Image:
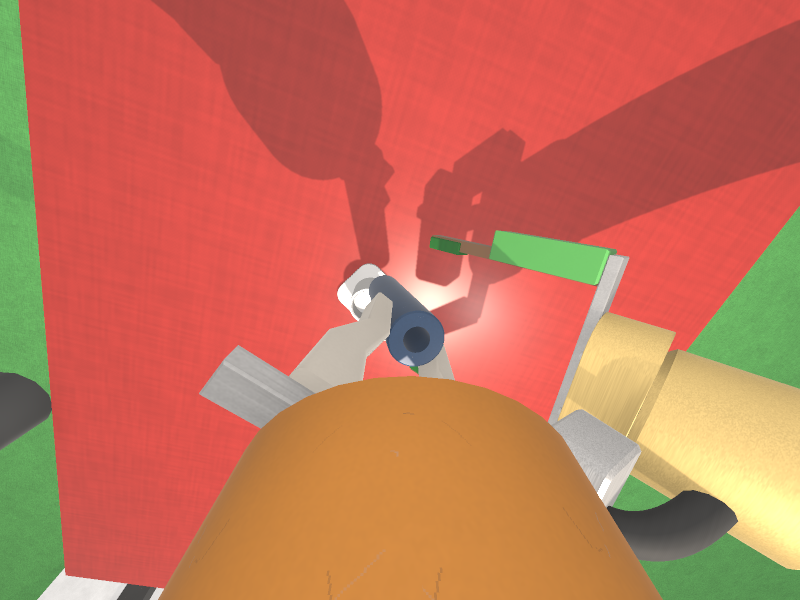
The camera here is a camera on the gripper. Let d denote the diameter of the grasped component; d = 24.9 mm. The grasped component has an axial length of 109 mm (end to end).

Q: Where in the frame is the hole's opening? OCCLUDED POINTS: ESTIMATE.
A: (368, 306)

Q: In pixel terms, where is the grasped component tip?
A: (384, 290)

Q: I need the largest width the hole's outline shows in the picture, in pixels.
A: 33

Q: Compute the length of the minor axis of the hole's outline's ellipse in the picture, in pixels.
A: 30

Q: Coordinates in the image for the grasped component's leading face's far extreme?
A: (383, 305)

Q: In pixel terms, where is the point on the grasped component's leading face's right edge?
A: (399, 292)

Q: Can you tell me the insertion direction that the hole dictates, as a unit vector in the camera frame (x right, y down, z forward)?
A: [-0.04, -0.35, 0.94]

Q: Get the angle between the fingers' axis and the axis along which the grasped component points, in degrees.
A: 15

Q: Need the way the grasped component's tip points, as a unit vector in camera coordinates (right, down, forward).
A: [-0.18, -0.22, 0.96]

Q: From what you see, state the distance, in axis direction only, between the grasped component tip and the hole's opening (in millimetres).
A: 5.3

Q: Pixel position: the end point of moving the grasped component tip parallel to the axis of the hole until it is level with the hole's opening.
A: (384, 288)

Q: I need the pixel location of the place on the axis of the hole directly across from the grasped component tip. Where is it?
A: (368, 309)

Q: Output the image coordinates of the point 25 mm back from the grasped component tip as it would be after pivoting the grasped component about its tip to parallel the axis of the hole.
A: (384, 302)

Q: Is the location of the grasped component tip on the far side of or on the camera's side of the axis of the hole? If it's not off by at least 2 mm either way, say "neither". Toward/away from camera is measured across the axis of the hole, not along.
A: Camera's side

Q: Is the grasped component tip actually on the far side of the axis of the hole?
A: No

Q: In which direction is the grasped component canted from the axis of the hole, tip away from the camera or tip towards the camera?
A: Away

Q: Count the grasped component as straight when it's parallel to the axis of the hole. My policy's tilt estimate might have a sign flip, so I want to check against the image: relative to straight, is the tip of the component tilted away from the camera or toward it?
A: The tip is tilted away from the camera.

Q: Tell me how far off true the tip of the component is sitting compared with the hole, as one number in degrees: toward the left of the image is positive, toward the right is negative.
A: 7°

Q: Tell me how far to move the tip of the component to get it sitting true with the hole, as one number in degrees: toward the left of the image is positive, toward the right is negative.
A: -7°
